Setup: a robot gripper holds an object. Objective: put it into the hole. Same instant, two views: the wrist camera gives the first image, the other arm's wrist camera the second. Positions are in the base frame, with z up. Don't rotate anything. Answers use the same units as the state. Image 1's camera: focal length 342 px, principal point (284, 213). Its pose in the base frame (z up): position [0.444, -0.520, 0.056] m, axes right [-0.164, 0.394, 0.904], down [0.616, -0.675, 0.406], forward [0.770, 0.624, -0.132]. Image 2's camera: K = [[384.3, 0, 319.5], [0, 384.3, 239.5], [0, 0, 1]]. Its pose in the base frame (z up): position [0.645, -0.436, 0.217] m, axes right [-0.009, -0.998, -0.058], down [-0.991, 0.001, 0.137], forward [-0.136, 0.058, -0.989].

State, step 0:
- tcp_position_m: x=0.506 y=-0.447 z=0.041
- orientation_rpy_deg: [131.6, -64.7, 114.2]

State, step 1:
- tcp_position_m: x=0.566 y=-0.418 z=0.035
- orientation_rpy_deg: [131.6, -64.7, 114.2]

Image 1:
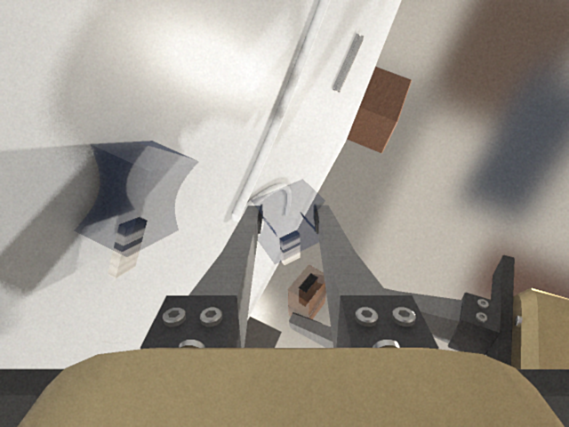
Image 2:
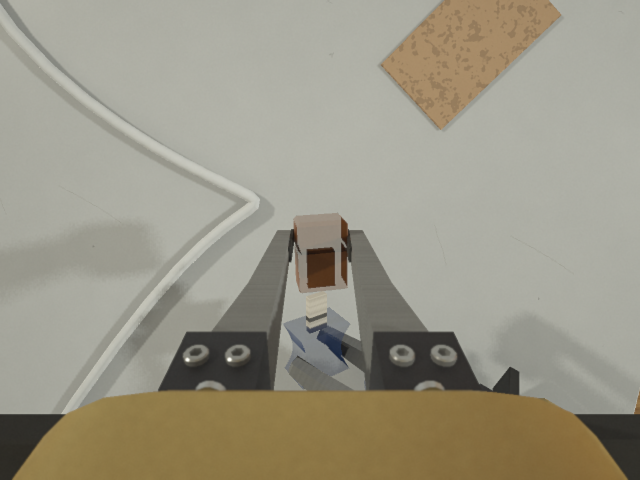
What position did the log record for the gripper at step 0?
x=0.506 y=-0.447 z=0.041
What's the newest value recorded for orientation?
[131.6, -64.7, 114.2]
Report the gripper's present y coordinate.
-0.418 m
